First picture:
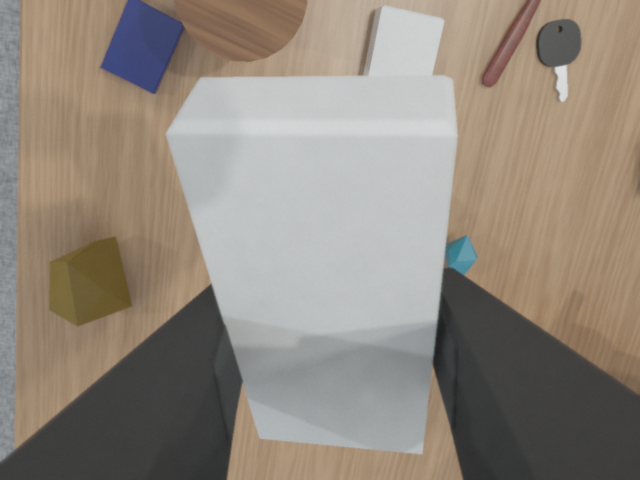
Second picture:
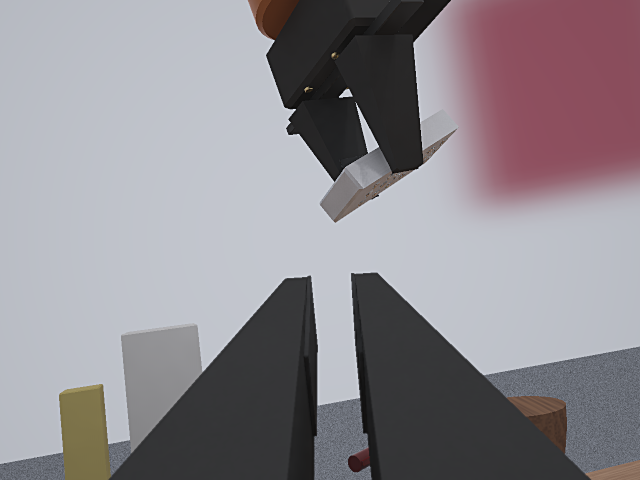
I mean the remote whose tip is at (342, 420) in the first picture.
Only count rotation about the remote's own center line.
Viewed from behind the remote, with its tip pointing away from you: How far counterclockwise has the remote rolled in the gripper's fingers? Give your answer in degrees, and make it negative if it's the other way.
-8.8

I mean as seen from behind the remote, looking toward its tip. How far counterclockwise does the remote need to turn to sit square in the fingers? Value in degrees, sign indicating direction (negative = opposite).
8.8

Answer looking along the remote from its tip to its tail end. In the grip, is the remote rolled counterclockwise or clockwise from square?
Counterclockwise
